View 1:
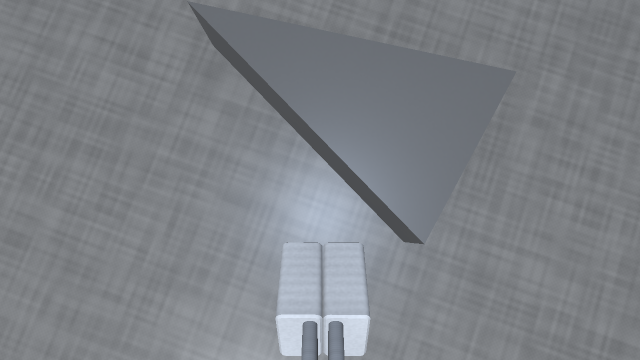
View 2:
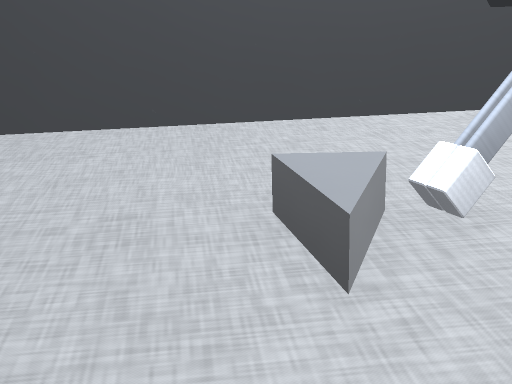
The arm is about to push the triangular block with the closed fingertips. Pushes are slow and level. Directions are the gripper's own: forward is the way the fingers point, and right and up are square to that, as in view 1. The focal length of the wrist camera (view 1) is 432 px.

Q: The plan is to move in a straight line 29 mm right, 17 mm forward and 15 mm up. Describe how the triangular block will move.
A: It slides, and turns counterclockwise by about 35° (seen from above).

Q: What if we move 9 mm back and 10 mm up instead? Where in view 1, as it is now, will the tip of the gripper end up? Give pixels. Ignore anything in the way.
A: (322, 267)

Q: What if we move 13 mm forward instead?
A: (322, 225)
